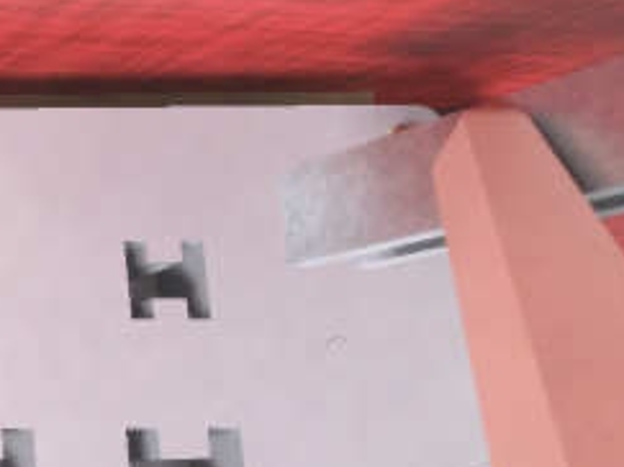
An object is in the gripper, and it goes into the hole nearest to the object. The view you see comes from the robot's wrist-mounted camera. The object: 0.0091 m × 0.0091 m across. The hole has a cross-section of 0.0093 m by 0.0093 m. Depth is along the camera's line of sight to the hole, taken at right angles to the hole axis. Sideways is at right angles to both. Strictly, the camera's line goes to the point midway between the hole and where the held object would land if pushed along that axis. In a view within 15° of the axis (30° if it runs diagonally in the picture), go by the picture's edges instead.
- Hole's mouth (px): (167, 279)
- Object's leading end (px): (324, 220)
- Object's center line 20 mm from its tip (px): (481, 177)
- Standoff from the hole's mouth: 32.2 mm
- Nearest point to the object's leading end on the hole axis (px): (278, 235)
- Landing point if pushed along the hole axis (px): (204, 267)
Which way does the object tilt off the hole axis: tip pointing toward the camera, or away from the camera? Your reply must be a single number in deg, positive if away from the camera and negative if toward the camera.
-13
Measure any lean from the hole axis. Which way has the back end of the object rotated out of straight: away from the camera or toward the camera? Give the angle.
Away from the camera, 13°
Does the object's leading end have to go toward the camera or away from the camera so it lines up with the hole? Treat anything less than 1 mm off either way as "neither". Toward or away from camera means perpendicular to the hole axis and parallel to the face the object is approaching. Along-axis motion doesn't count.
Toward
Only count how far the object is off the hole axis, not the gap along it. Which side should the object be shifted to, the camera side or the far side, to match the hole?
The camera side, 4.8 mm.
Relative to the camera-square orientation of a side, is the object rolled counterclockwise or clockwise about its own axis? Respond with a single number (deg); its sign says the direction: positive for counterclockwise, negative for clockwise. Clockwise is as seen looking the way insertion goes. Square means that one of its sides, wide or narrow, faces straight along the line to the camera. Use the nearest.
-15
